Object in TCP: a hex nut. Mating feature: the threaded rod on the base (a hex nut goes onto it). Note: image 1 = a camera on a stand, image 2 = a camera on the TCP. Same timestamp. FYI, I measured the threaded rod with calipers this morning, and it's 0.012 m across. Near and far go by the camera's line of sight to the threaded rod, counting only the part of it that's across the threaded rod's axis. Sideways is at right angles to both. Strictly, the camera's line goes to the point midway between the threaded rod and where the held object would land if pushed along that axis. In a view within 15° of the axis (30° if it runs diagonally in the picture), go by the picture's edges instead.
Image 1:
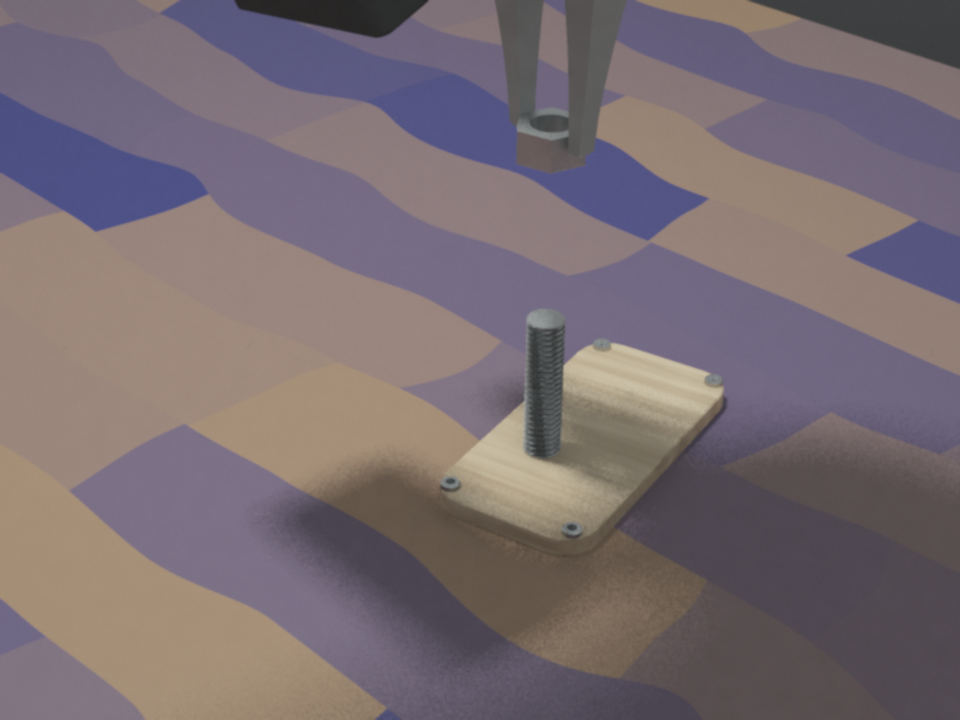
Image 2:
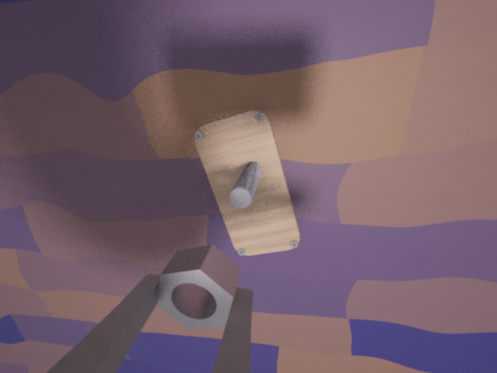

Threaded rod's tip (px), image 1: [546, 317]
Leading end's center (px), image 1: [550, 156]
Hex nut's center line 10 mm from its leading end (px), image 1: [551, 124]
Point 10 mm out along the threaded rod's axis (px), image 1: [547, 288]
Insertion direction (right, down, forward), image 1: [-0.01, 0.85, 0.53]
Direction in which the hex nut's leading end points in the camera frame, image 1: [-0.01, 0.85, 0.53]
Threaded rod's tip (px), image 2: [240, 198]
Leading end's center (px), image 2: [206, 273]
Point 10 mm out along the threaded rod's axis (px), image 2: [236, 207]
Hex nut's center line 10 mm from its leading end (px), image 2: [193, 301]
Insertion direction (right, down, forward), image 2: [0.16, -0.37, 0.92]
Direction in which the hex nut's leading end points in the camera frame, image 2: [0.16, -0.37, 0.92]
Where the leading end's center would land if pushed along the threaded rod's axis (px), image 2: [240, 198]
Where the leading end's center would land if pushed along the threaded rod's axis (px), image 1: [545, 317]
